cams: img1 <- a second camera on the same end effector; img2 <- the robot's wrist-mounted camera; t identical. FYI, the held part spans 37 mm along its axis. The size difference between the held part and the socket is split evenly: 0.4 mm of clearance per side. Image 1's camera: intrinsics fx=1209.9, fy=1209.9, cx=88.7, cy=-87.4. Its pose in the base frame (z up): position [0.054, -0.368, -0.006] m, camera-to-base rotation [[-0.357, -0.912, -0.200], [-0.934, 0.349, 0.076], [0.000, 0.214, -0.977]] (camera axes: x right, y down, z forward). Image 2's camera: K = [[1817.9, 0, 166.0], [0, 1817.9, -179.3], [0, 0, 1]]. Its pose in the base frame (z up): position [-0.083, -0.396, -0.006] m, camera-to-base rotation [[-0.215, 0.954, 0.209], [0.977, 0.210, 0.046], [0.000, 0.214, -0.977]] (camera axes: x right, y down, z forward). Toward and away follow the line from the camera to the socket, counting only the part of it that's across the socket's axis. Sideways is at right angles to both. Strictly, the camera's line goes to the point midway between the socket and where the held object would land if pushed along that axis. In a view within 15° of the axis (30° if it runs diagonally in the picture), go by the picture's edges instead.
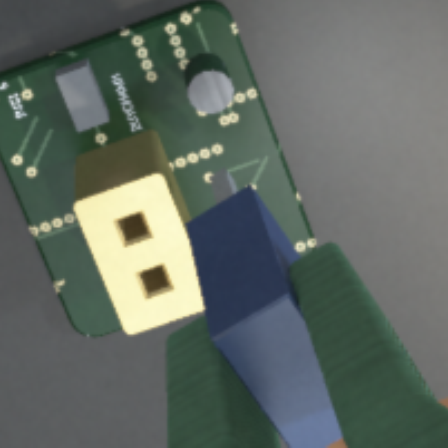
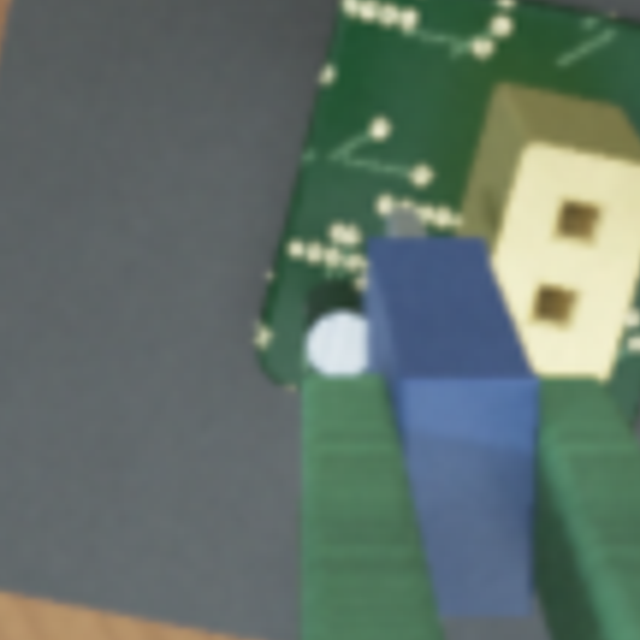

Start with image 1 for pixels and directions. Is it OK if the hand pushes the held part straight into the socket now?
Not yet. Twist the held part 12° clockwise, as seen from its back end. Move the held part 13.2 mm left and 5.3 mm to the far side. Then slide it straight in.

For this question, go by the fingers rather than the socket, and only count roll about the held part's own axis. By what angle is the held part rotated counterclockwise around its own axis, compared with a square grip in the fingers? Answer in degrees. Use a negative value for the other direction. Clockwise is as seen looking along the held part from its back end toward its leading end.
0

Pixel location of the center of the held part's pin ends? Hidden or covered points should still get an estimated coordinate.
(238,202)

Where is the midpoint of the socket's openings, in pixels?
(144,255)

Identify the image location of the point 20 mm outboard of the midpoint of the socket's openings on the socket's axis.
(151,341)

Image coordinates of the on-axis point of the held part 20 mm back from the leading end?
(264,286)

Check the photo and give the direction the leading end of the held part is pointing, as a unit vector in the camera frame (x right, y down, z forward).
[-0.03, -0.24, 0.97]

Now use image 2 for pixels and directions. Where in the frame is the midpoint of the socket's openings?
(566,265)

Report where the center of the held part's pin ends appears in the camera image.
(401,264)

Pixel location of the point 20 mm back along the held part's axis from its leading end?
(432,375)

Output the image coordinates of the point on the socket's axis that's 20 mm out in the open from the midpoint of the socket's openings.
(623,385)

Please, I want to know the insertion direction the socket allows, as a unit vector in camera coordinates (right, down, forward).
[0.00, -0.21, 0.98]

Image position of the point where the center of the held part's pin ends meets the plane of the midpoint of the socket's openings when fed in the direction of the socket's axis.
(401,262)

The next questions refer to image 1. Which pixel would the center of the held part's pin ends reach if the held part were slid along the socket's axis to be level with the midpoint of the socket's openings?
(237,201)
